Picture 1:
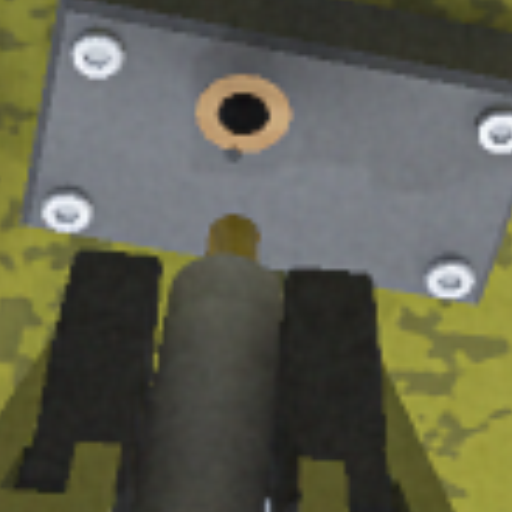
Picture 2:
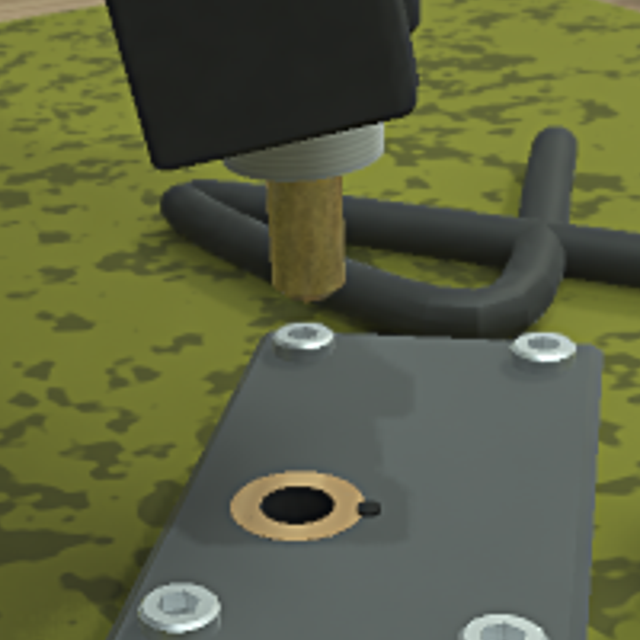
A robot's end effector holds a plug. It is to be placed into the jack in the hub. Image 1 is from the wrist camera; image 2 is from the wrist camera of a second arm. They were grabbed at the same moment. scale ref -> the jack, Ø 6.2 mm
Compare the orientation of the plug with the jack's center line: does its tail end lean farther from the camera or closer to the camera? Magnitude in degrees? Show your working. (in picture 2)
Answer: Leading end at (309, 290)
10 mm back along its center line: (302, 165)
If it were straight, that would be at (305, 164)
The difference has a component of 1.4 px closer to the camera
At about 4.33 px/mm, that's 1.4 / 4.33 = 0.3 mm
Its tail end leans asin(0.3 / 10) = 2° that way, so its leading end points farther from the camera
=> Closer, 2°
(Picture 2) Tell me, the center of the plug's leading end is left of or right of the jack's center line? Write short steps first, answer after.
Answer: Leading end at (309, 290), jack at (297, 505)
Gap along the axis ≈ 19.1 mm
Pushed straight in, it lands at (315, 505)
Its miss has a component of 18.0 px right
Scale that way ≈ 12.2 px/mm
Offset = 18.0 / 12.2 = 1.5 mm
=> Right
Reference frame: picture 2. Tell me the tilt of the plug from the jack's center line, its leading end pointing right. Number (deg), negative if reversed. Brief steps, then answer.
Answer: Leading end at (309, 290)
10 mm back along its center line: (302, 165)
If it were straight, that would be at (305, 164)
The difference has a component of 2.9 px left
At about 13.82 px/mm, that's 2.9 / 13.82 = 0.2 mm
Its tail end leans asin(0.2 / 10) = 1° that way, so its leading end points right
=> 1
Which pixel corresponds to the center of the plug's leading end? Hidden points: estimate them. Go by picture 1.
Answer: (234, 230)
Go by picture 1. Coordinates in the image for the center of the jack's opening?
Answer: (243, 113)
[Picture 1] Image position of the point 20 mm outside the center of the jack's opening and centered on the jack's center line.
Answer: (235, 225)
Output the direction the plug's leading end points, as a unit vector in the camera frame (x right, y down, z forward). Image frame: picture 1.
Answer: [0.03, -0.45, 0.89]
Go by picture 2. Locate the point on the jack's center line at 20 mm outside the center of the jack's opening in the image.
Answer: (289, 280)
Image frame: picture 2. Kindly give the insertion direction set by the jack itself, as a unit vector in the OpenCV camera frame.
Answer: [0.09, 0.87, 0.48]
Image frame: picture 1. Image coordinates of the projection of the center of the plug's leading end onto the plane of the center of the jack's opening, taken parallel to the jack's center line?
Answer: (242, 124)
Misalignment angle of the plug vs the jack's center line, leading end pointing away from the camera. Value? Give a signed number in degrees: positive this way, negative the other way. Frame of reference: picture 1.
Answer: 1
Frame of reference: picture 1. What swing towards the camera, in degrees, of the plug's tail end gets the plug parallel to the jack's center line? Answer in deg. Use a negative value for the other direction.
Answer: -1
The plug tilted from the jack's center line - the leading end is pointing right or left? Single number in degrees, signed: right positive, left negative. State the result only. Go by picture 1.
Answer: 2
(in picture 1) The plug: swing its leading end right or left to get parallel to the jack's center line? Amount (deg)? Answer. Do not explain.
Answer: Left, 2°
